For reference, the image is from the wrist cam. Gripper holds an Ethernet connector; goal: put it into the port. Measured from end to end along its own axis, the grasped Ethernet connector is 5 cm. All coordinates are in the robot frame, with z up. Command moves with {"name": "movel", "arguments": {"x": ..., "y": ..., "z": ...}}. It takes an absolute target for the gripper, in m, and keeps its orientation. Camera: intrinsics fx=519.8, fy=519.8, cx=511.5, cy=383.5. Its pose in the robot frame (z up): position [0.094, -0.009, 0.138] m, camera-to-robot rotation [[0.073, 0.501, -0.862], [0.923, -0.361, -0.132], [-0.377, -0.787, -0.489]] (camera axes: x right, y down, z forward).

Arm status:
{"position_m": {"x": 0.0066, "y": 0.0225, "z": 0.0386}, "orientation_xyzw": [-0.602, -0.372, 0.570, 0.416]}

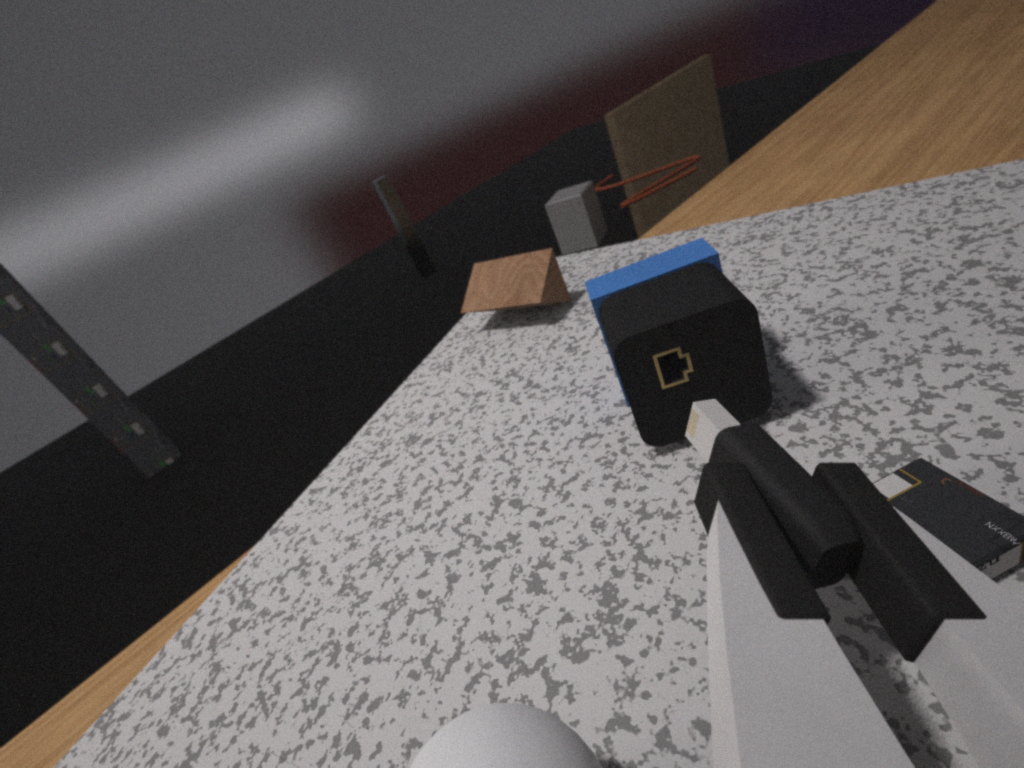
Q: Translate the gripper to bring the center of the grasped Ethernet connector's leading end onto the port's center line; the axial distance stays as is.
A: {"name": "movel", "arguments": {"x": 0.0066, "y": 0.0225, "z": 0.0336}}
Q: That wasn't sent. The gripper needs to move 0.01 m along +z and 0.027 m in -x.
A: {"name": "movel", "arguments": {"x": -0.0204, "y": 0.0225, "z": 0.0486}}
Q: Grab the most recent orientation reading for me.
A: [-0.602, -0.372, 0.570, 0.416]
